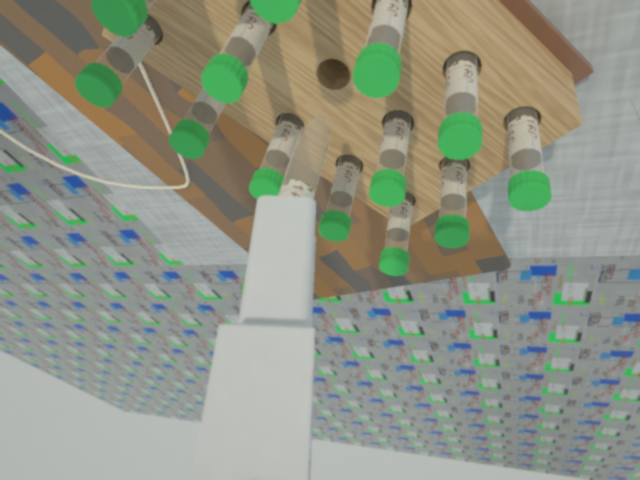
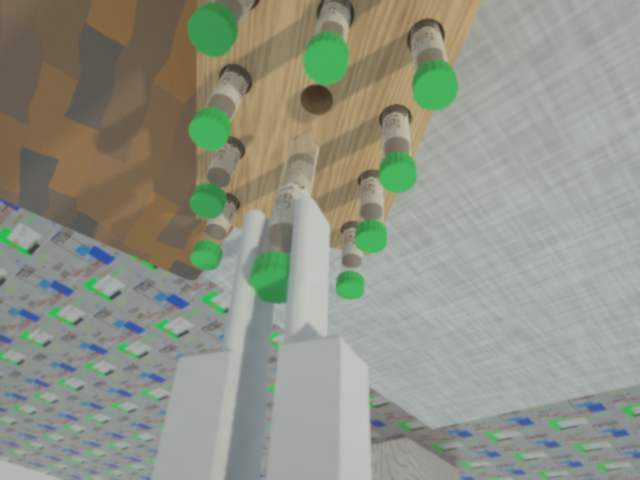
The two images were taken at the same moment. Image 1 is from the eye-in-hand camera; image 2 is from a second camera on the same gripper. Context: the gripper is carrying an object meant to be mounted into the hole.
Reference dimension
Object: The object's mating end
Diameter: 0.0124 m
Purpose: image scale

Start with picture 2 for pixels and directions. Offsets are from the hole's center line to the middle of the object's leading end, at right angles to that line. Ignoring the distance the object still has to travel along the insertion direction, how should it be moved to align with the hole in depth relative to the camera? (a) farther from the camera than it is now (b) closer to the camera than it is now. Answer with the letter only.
b

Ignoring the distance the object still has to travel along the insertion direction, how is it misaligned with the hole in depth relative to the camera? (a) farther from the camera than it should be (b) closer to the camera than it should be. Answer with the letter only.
a

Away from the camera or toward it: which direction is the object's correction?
Toward the camera.

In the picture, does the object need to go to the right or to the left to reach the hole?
It needs to go to the right.

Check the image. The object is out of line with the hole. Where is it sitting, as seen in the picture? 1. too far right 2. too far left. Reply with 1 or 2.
2
